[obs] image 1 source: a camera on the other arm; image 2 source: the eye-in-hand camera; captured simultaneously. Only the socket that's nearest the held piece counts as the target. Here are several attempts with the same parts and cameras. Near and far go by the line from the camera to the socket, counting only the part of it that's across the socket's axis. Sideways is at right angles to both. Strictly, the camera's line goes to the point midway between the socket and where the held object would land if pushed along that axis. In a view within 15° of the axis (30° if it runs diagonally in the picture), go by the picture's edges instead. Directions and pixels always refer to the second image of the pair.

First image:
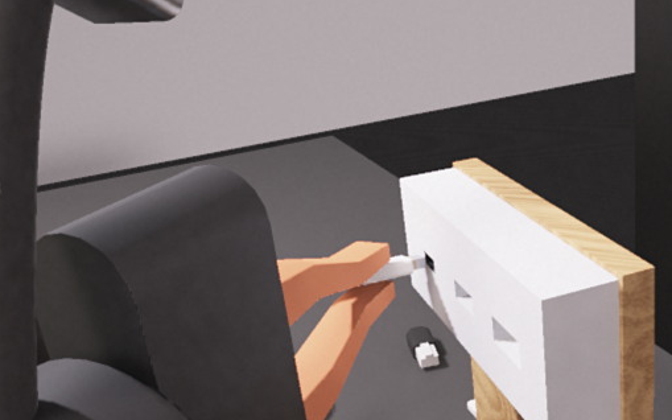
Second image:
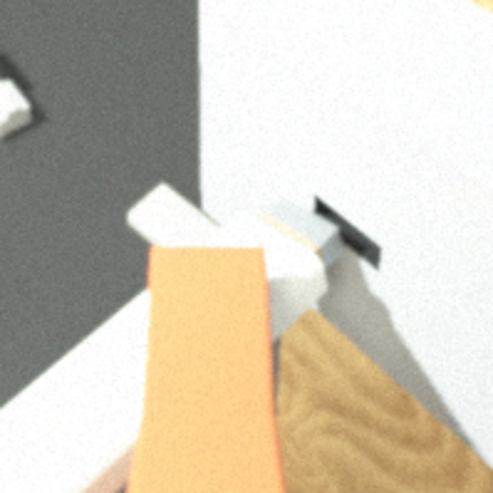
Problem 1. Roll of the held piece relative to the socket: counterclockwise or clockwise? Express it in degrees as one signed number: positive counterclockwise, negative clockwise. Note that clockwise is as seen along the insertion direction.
16

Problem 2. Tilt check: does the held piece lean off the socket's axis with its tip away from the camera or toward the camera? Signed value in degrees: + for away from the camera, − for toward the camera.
0

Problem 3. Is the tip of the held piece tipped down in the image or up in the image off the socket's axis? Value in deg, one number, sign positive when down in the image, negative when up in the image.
1

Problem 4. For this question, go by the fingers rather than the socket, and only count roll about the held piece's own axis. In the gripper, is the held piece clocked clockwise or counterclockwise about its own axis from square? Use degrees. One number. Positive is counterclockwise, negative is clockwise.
16

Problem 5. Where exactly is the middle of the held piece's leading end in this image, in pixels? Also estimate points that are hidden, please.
x=313, y=223

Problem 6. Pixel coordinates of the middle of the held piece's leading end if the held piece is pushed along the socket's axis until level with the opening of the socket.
x=320, y=216

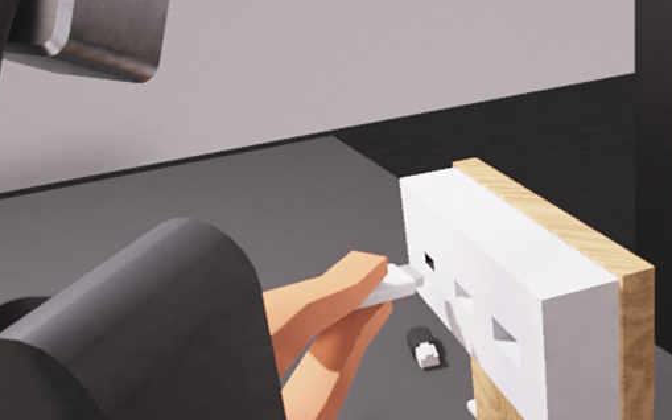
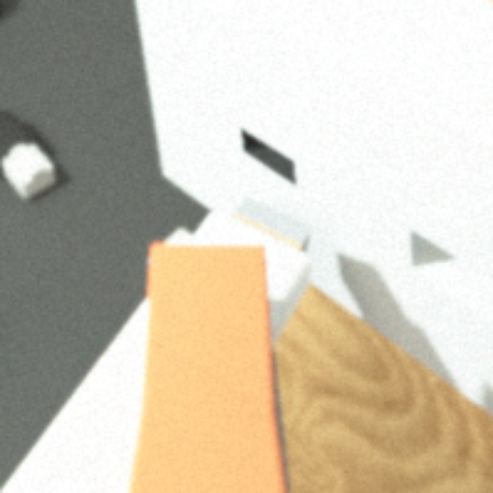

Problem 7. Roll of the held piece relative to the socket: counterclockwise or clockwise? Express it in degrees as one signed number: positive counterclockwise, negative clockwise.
-9

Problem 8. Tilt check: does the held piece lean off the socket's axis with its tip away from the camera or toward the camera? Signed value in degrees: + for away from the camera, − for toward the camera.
17

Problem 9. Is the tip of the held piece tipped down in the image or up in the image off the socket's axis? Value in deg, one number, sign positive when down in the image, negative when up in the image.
-10

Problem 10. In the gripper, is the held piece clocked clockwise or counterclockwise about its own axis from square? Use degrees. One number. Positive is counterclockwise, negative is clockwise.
-2

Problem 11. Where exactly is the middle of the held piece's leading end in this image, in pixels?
x=277, y=221

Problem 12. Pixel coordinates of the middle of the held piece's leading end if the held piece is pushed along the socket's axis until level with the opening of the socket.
x=318, y=185

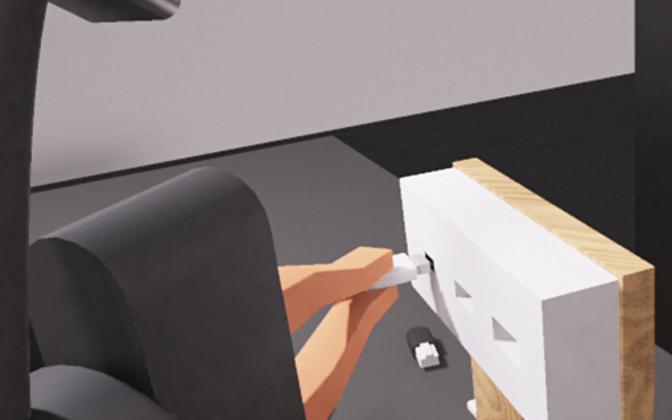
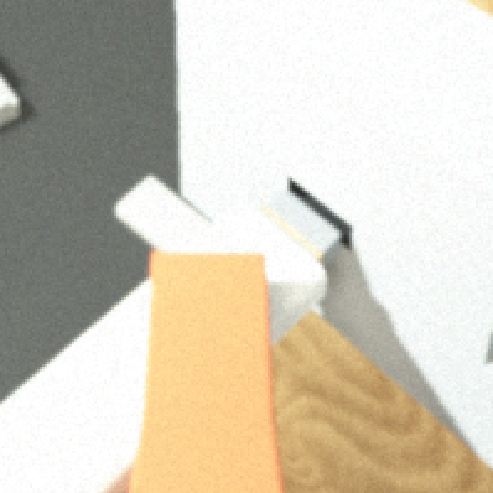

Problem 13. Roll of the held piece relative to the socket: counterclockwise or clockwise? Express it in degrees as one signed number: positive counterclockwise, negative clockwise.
0

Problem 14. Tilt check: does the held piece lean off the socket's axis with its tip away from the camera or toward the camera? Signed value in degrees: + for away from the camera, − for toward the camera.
0

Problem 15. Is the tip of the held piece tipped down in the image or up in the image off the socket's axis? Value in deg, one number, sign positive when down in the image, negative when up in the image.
0

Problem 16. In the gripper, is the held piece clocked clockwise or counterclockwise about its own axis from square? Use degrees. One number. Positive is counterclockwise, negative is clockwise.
0

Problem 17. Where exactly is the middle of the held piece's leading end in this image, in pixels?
x=311, y=219

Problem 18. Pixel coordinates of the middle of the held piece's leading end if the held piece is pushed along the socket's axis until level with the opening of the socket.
x=319, y=212

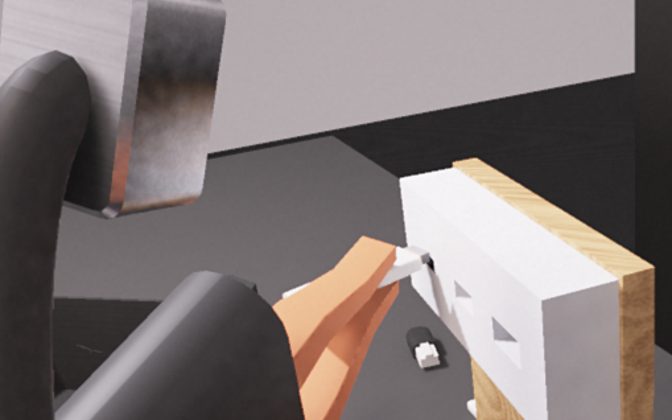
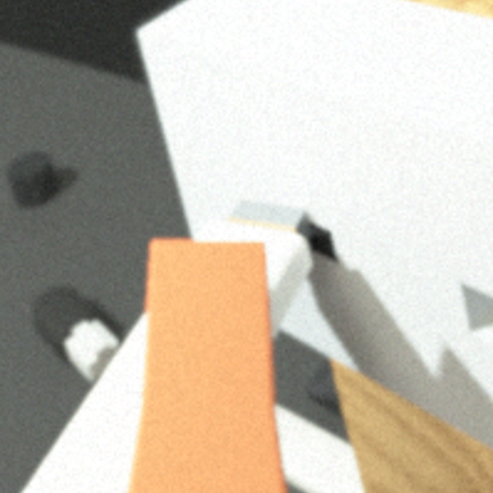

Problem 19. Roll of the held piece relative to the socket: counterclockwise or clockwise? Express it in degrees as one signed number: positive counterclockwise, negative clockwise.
-1

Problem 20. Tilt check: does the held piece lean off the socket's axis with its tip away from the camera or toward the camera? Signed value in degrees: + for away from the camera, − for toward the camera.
13

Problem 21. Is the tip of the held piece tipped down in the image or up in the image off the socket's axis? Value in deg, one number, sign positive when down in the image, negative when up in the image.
-14

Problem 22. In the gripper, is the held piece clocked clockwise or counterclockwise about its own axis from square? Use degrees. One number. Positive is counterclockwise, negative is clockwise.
19

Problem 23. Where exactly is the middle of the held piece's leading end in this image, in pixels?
x=275, y=215

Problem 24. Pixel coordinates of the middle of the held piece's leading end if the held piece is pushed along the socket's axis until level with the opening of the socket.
x=284, y=208
